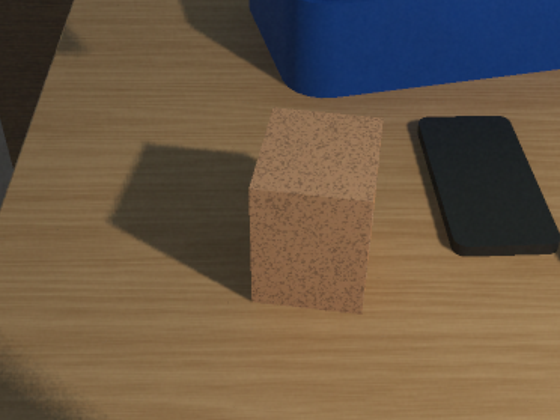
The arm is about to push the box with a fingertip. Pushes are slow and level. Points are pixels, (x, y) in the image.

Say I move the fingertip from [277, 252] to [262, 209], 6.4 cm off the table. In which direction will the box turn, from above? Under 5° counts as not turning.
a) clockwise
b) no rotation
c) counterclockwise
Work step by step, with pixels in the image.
In the image, it goes mostly up.
The center of mass is at [317, 210]. Projected to the push's height, it's at [318, 183].
The push's line passes left of the center of mass.
Pushing up, left of the center of mass, turns it clockwise.
Answer: a
